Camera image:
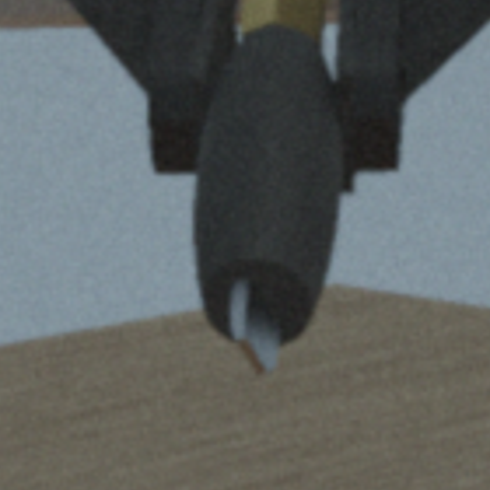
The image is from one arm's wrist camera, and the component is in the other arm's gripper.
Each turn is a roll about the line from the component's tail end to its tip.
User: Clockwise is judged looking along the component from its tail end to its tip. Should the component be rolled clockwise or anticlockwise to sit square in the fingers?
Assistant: Anticlockwise
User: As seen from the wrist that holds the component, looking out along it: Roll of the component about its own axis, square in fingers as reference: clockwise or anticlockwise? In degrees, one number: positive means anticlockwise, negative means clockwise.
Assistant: -24
